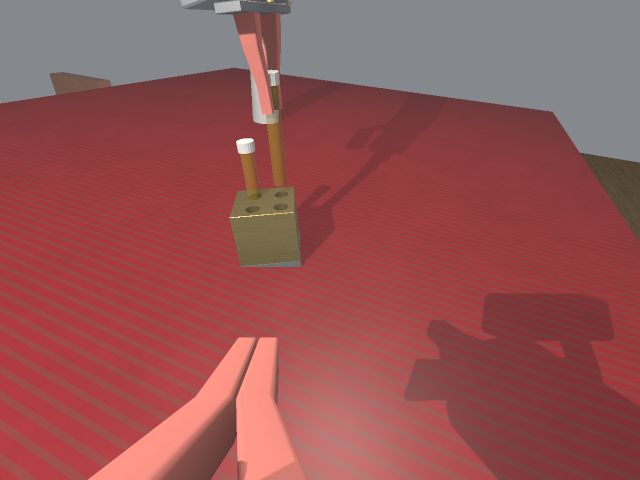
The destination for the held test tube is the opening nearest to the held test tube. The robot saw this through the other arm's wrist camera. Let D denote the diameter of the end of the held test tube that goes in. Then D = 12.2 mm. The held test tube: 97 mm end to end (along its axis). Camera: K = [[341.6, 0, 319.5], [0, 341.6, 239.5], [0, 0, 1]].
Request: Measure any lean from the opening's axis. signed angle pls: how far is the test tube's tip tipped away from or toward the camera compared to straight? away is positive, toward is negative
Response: +3.5°
